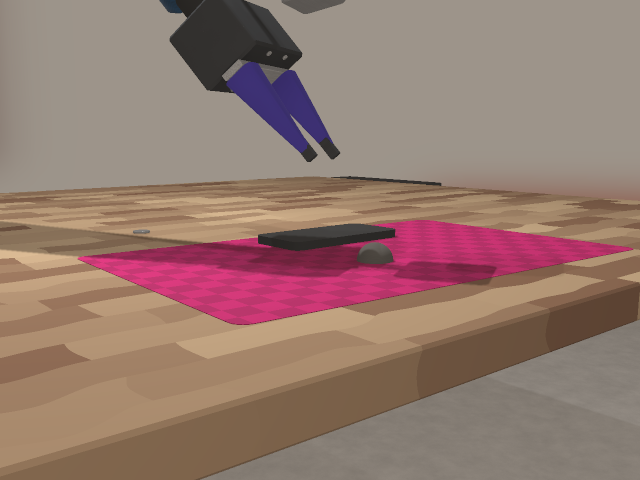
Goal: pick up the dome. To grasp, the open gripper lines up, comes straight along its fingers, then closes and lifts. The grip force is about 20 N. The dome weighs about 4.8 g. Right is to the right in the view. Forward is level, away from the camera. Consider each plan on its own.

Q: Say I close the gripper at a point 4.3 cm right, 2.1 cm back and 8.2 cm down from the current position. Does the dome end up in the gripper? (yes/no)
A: yes

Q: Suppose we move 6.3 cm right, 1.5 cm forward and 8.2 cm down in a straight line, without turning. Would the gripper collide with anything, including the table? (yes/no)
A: yes
